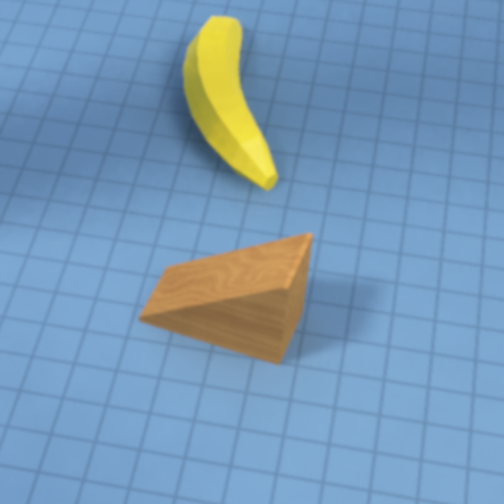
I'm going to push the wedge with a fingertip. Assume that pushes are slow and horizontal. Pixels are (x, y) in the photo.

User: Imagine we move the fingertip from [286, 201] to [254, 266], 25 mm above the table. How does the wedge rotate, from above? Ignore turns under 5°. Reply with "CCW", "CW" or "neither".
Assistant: neither

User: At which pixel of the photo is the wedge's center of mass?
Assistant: [243, 297]

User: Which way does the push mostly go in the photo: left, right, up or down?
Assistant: down
